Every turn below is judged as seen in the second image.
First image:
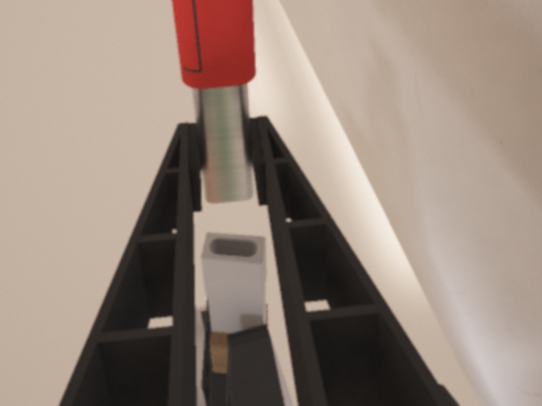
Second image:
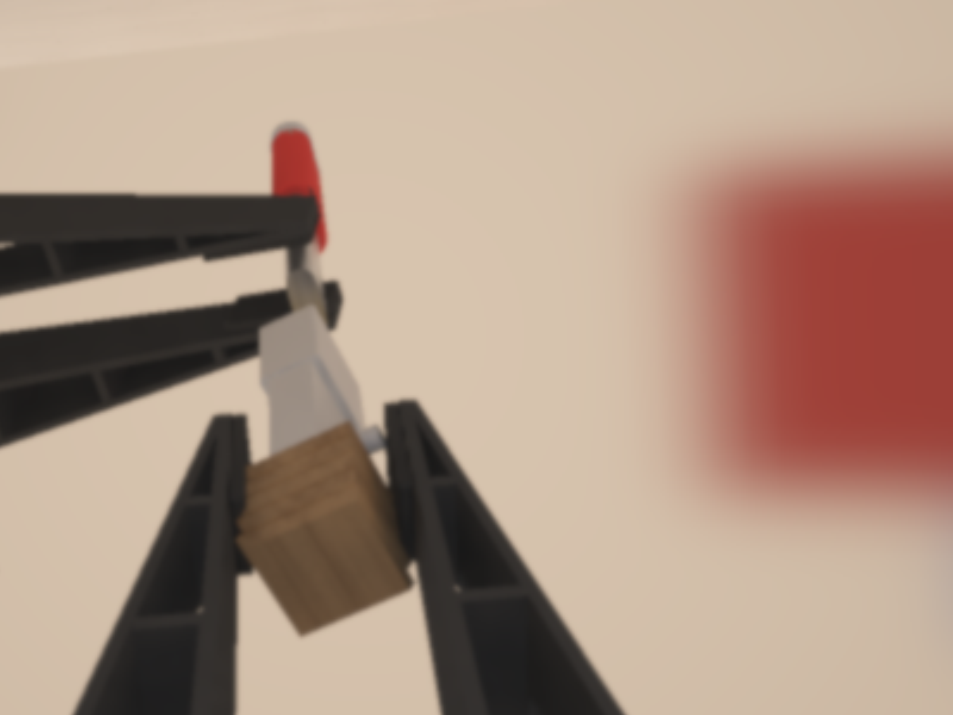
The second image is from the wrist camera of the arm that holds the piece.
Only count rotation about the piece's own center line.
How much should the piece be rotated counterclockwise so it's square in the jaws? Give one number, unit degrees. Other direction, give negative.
-23
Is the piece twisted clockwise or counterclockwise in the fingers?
counterclockwise
